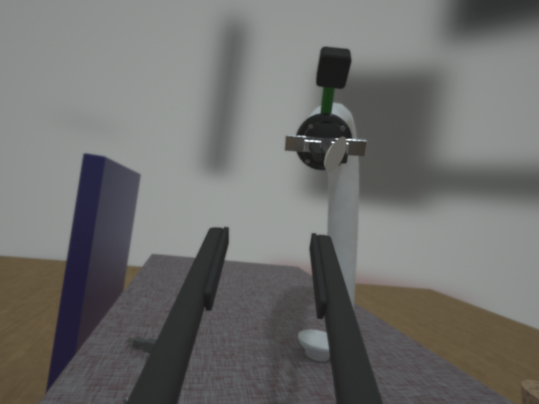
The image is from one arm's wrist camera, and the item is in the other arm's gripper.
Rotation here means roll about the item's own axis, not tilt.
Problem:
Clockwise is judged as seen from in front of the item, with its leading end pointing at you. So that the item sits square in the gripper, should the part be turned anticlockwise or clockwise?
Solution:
Anticlockwise
